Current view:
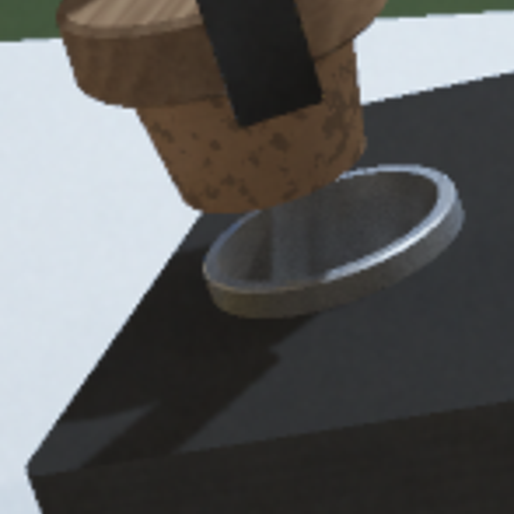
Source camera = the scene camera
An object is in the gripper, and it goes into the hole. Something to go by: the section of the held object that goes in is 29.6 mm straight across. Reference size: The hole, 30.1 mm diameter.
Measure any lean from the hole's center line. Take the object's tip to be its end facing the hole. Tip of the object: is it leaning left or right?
Left.
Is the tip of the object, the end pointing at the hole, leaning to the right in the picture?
No
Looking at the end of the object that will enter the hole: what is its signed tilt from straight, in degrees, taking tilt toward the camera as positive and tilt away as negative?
-3°
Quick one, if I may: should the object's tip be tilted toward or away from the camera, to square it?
Toward
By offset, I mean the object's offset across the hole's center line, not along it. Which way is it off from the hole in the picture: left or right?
Left
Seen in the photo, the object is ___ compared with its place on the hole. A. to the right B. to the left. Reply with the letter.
B
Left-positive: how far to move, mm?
-4 mm
